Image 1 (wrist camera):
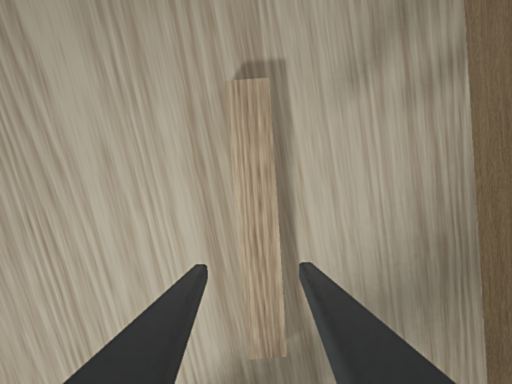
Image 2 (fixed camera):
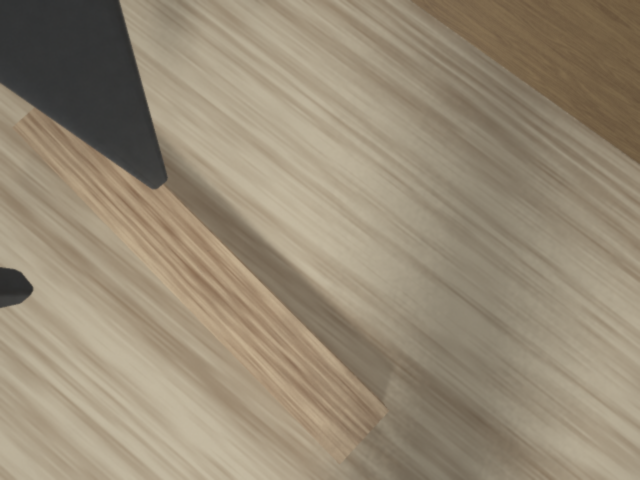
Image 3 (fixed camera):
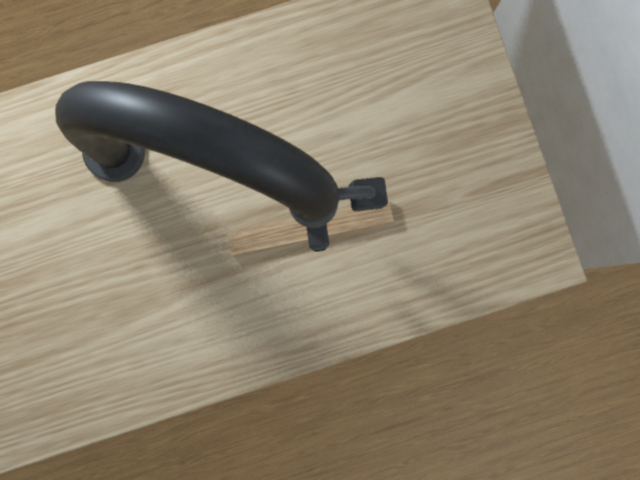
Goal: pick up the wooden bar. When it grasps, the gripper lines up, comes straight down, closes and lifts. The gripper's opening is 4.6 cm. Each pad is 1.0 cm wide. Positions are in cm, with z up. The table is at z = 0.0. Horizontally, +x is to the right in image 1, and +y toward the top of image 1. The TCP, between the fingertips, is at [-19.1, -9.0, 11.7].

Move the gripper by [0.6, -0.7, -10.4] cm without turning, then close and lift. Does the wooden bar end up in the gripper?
Yes
